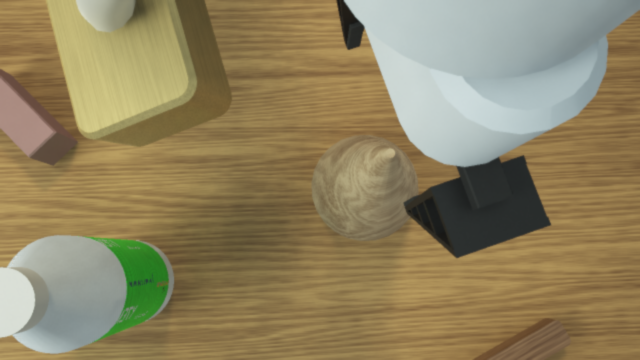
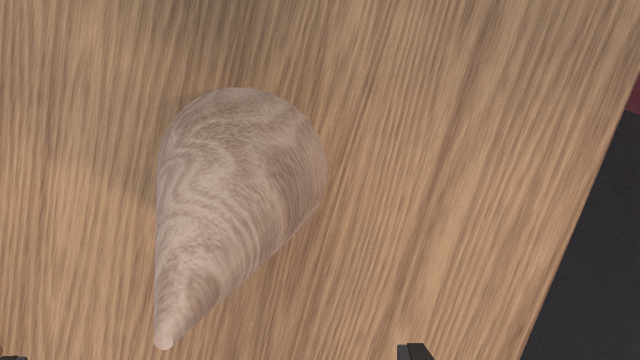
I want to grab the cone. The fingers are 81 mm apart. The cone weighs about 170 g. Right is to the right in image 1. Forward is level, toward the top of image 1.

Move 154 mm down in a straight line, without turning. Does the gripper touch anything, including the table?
Yes.
